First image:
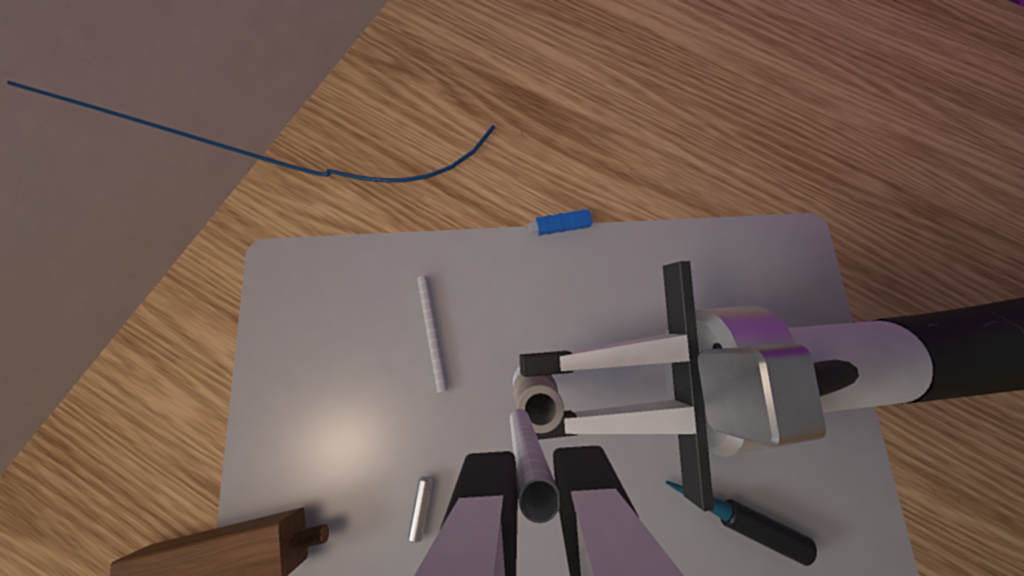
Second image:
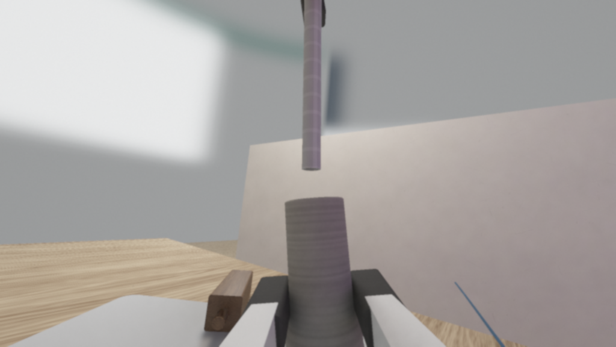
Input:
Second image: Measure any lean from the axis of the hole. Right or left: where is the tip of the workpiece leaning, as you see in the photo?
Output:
left

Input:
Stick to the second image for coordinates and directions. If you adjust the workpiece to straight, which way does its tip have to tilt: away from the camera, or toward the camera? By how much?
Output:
Toward the camera, 1.9 degrees

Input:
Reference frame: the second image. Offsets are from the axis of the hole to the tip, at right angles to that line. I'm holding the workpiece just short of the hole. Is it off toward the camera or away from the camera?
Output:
It's off away from the camera.

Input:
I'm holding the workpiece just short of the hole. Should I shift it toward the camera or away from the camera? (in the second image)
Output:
I should shift it toward the camera.

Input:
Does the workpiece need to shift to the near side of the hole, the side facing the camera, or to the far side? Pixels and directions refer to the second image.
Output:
near
